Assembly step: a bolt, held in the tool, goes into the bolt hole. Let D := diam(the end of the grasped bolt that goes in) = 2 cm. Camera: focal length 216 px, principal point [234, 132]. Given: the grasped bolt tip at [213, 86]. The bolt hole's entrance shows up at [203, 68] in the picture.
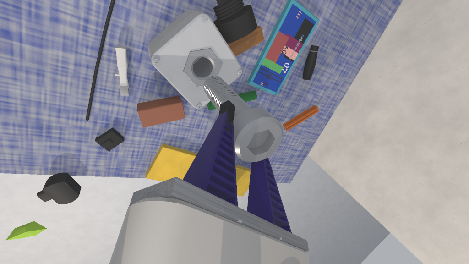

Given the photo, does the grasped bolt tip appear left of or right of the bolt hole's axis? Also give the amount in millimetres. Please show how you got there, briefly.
Tip at [213, 86], bolt hole at [203, 68]
Gap along the axis ≈ 36.5 mm
Pushed straight in, it lands at [203, 73]
Its miss has a component of 0.5 px left
Scale that way ≈ 0.96 px/mm
Offset = 0.5 / 0.96 = 0.5 mm
Final answer: 0.5 mm left
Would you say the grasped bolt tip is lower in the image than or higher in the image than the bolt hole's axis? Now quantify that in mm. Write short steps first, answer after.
Tip at [213, 86], bolt hole at [203, 68]
Gap along the axis ≈ 36.5 mm
Pushed straight in, it lands at [203, 73]
Its miss has a component of 5.4 px down in the image
Scale that way ≈ 0.97 px/mm
Offset = 5.4 / 0.97 = 5.6 mm
Final answer: 5.6 mm lower
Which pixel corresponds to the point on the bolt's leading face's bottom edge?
[214, 95]
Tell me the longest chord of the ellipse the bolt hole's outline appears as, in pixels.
21
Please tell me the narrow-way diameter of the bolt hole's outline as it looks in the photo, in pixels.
20
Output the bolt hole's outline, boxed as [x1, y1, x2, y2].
[193, 57, 213, 78]
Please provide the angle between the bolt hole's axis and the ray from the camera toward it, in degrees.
21
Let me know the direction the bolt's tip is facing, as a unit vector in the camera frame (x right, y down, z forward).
[-0.37, -0.51, 0.78]
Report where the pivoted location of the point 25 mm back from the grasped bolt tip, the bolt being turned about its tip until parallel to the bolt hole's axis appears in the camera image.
[222, 96]
